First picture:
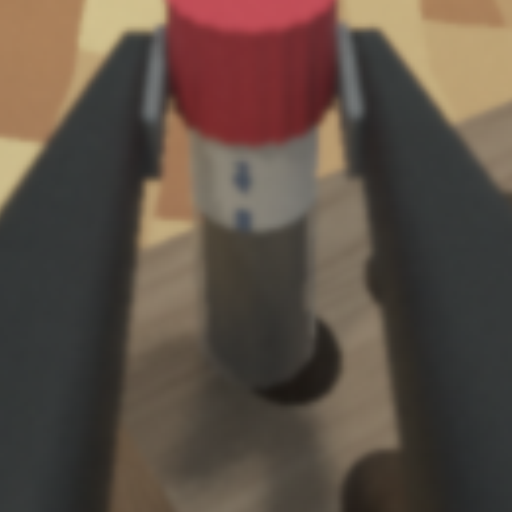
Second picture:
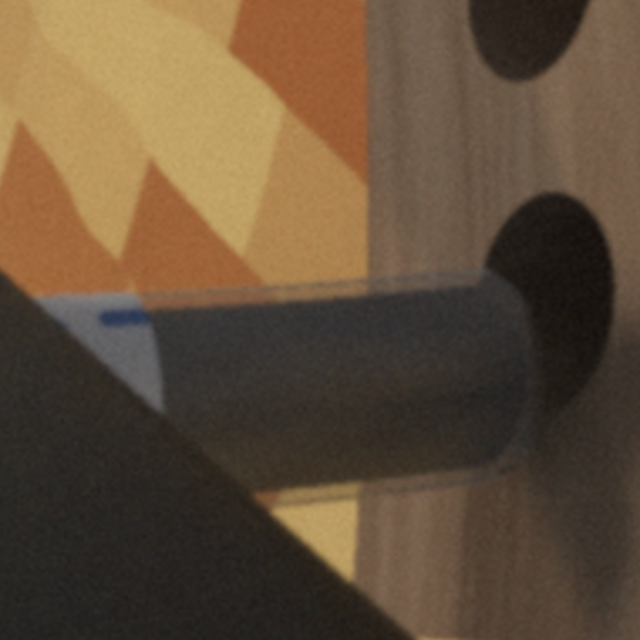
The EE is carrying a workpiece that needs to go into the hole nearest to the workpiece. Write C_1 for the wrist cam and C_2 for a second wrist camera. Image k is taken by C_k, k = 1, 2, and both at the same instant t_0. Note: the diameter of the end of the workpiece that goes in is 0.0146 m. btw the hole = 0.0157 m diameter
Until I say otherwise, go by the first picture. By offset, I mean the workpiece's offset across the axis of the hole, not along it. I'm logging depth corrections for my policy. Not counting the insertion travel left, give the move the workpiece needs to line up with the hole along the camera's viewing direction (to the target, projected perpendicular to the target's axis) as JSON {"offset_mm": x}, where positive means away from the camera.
{"offset_mm": 3.2}
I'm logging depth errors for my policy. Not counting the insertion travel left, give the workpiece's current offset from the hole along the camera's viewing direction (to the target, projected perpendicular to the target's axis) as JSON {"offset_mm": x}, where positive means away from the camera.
{"offset_mm": -3.2}
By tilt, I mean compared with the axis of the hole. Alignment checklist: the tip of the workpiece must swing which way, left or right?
left
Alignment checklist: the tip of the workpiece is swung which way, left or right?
right
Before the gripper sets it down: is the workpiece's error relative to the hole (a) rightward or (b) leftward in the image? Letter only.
b
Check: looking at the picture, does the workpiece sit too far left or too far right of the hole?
Too far left
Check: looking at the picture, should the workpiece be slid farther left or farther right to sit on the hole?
Farther right
